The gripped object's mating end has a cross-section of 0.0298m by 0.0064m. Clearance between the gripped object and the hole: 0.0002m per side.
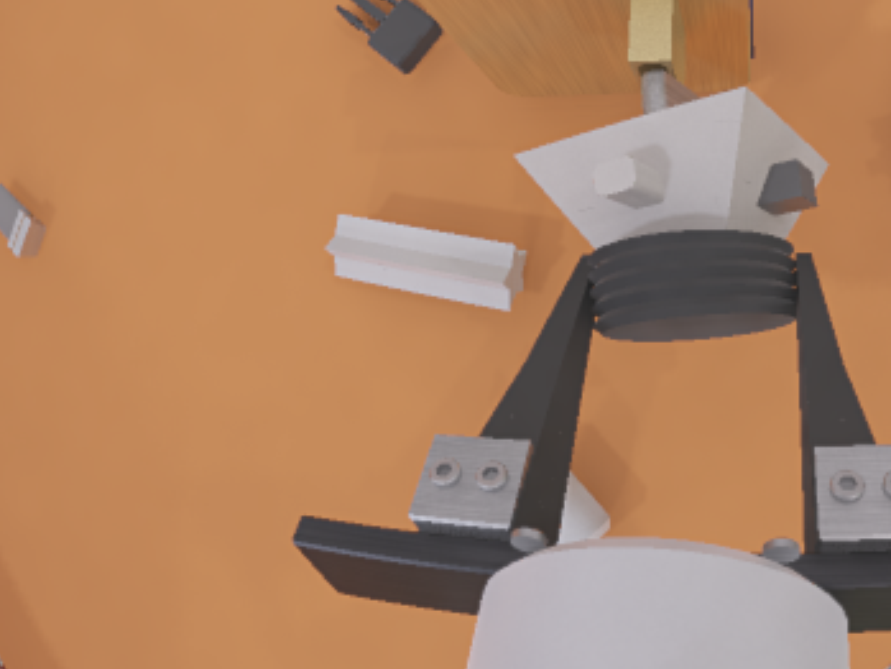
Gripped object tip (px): (676, 91)
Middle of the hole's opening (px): (658, 87)
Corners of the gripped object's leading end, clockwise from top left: (637, 75), (661, 68), (711, 106), (690, 112)
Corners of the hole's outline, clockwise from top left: (635, 64), (665, 63), (678, 106), (652, 107)
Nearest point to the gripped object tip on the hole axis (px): (658, 92)
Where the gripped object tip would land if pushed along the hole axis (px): (677, 86)
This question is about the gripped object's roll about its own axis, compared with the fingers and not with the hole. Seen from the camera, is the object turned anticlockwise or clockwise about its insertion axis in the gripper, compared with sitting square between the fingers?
Anticlockwise
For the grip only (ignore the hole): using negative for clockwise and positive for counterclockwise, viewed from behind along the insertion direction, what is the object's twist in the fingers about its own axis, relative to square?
21°
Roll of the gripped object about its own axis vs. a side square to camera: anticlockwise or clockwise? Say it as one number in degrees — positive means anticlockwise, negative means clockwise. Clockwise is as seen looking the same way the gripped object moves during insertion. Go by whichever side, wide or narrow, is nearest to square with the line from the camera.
24
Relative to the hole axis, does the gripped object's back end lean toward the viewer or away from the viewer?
Toward
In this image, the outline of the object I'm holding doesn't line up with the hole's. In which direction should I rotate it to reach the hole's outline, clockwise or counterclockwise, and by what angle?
Clockwise, 21°.
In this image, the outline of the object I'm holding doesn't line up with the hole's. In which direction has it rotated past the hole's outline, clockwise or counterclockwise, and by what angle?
Counterclockwise, 21°.
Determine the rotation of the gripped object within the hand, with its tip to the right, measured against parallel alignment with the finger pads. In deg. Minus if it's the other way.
-7
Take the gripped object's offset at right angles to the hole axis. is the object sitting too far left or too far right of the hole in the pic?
too far right
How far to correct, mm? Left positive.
4 mm
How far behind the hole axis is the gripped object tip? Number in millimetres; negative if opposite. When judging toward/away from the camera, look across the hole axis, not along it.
-1
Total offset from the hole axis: 4 mm
